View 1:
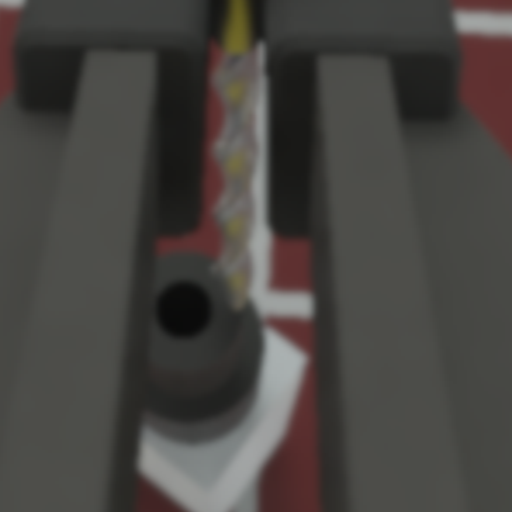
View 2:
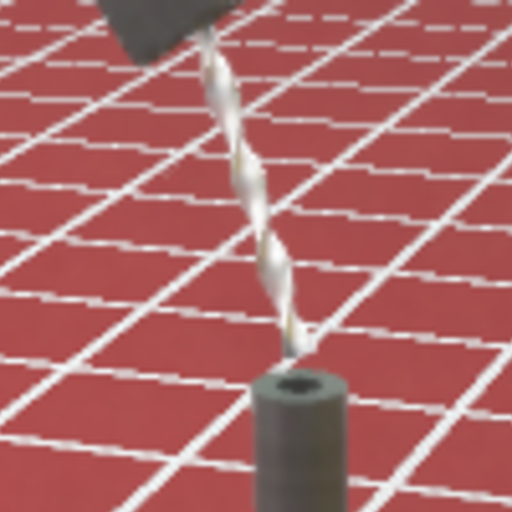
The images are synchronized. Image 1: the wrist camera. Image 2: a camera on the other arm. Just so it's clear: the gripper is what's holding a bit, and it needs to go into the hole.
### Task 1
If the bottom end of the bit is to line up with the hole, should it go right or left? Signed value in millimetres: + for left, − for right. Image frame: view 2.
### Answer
0.1

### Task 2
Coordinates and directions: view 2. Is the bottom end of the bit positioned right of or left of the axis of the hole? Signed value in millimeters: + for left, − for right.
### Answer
-0.1

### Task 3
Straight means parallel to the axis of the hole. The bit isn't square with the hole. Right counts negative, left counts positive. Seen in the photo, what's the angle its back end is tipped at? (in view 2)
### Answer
16.4°

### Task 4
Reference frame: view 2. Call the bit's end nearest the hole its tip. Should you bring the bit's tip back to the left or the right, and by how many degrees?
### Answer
The left, 16.4°

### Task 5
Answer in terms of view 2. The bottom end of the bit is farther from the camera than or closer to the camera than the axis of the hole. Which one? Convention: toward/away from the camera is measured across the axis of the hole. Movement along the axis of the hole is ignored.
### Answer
Farther

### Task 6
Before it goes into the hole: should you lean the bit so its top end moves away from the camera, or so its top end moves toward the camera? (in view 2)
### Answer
toward
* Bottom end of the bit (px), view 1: (232, 291)
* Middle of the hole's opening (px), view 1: (183, 309)
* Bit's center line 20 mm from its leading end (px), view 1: (235, 135)
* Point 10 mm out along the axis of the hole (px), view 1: (179, 281)
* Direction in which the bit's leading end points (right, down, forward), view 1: [-0.01, 0.66, 0.75]
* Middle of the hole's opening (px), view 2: (299, 385)
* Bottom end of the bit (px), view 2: (299, 354)
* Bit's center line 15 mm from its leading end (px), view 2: (249, 187)
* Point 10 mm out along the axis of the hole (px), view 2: (297, 272)
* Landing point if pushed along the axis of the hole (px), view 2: (299, 371)
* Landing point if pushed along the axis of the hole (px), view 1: (232, 296)
